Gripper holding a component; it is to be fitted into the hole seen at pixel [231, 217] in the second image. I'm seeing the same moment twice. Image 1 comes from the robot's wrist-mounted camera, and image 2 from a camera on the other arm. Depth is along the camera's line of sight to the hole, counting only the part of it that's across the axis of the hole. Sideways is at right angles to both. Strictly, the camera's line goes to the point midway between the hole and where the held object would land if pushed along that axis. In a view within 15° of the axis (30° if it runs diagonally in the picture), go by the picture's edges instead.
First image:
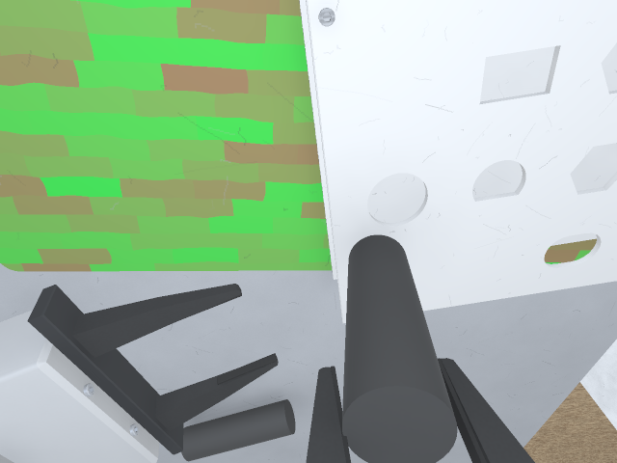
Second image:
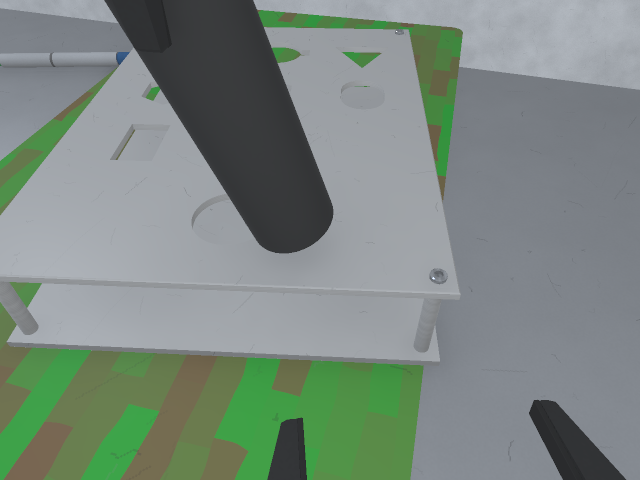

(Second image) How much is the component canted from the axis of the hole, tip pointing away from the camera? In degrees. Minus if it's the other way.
6
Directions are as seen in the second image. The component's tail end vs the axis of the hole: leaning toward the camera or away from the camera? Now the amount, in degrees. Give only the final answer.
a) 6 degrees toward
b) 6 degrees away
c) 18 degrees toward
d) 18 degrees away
a
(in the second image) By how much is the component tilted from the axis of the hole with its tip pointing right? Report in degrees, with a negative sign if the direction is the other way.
16
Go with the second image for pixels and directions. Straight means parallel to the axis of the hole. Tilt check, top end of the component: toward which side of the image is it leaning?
Left
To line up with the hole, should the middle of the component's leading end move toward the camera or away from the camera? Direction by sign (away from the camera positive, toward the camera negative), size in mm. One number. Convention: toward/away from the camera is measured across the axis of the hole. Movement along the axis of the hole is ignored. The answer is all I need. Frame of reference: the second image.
15.6
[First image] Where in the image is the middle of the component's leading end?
(377, 261)
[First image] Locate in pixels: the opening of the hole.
(397, 200)
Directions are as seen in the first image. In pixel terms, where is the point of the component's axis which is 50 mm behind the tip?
(386, 335)
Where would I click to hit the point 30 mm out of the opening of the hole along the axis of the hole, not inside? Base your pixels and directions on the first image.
(422, 244)
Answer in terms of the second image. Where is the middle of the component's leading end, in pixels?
(292, 218)
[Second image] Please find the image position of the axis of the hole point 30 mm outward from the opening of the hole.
(216, 135)
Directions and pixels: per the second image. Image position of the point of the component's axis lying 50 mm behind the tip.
(216, 68)
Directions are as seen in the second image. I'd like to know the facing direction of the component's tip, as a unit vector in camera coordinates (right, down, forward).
[0.26, 0.58, 0.77]
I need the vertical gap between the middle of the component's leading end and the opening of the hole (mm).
10.5 mm
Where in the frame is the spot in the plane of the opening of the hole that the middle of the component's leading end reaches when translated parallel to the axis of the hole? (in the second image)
(294, 245)
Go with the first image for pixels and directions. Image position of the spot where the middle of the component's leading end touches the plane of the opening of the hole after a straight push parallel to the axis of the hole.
(371, 246)
